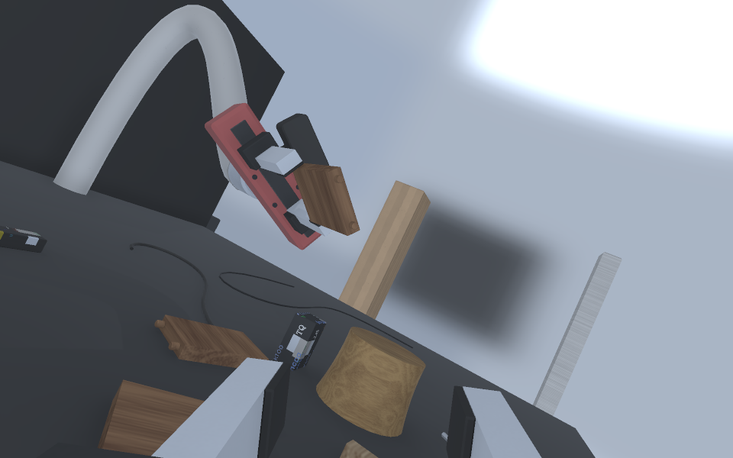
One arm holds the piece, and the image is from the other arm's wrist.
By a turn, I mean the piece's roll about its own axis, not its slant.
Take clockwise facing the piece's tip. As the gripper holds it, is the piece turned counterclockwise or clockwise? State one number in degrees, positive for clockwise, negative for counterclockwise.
15

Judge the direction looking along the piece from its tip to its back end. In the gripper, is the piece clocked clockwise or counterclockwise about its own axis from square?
Clockwise
